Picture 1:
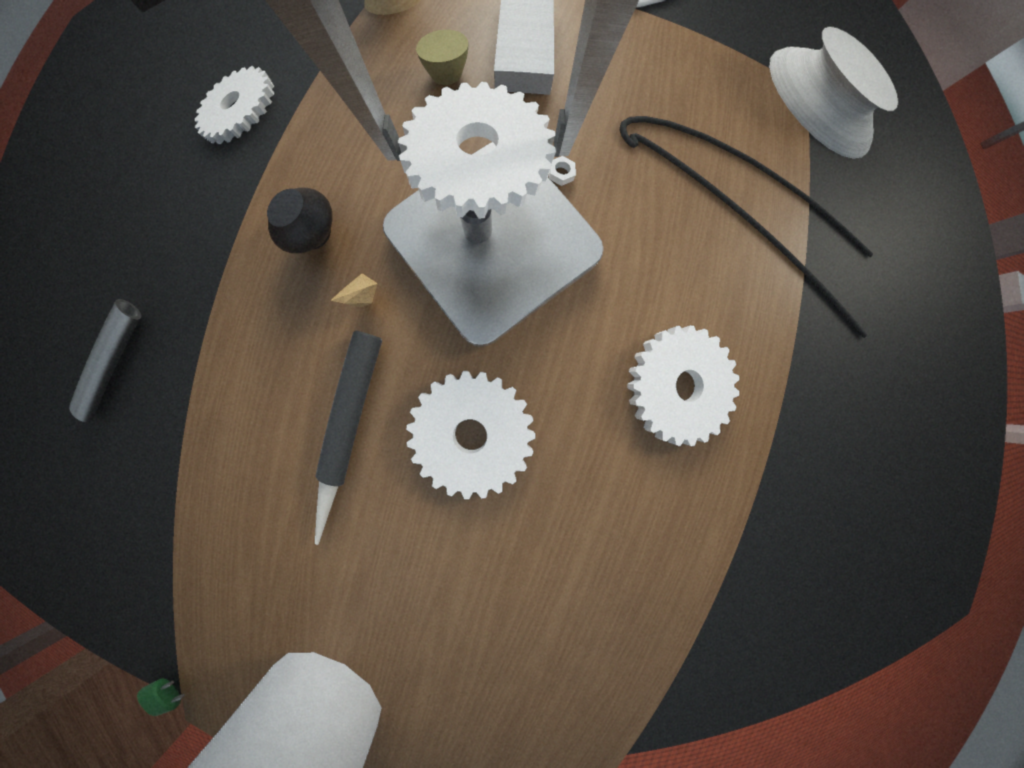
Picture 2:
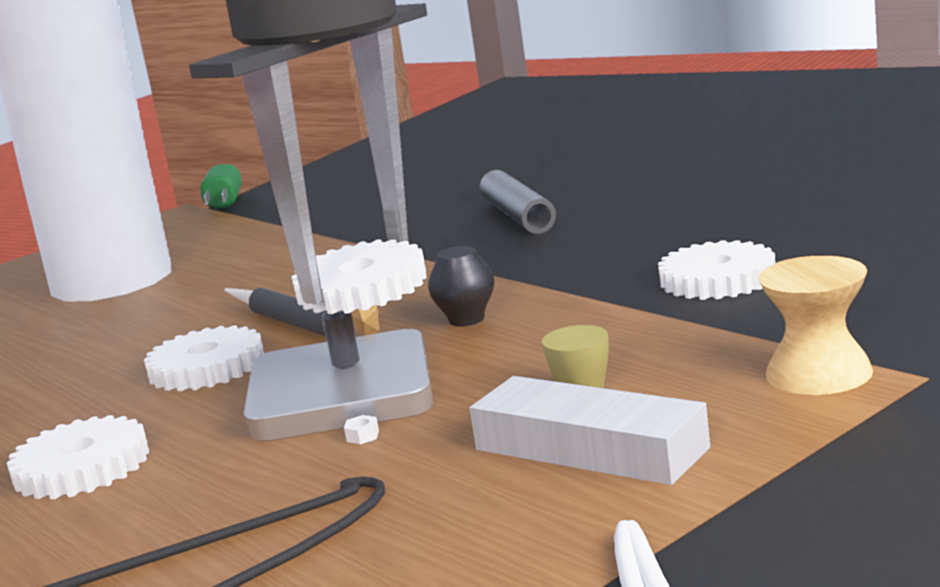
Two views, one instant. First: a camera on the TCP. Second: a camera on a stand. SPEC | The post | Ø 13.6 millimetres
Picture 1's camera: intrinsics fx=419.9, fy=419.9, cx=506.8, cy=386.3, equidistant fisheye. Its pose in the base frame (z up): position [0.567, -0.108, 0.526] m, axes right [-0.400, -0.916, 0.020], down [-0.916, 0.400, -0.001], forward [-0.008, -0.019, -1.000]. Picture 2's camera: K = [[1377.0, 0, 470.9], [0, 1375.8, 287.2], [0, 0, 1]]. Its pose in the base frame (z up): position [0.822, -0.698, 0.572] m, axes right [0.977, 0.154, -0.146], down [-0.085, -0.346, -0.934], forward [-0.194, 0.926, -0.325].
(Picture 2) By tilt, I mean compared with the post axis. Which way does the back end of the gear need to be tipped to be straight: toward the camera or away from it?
The back end needs to be tipped away from the camera.
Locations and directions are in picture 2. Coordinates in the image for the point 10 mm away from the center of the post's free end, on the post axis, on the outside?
(331, 289)
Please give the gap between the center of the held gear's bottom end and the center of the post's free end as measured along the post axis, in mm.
13.3 mm
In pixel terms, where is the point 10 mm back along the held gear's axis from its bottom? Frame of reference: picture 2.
(357, 265)
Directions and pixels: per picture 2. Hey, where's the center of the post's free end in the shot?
(335, 309)
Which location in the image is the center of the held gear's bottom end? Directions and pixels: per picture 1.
(477, 152)
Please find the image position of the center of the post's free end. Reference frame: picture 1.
(474, 207)
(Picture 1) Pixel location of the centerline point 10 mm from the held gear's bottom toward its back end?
(477, 138)
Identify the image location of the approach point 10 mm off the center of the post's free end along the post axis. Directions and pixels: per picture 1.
(473, 197)
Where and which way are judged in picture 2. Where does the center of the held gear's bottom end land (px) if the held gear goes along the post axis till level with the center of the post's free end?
(366, 313)
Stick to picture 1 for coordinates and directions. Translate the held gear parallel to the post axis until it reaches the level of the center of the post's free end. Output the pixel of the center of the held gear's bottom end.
(478, 168)
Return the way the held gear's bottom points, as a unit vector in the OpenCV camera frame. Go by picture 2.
[0.17, 0.91, 0.37]
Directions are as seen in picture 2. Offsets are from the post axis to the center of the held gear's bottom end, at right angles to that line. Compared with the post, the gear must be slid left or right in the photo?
Left
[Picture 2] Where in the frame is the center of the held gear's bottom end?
(361, 286)
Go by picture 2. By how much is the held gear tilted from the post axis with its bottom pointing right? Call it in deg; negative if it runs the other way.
+2
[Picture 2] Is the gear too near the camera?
Yes
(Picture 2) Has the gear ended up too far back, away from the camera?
No
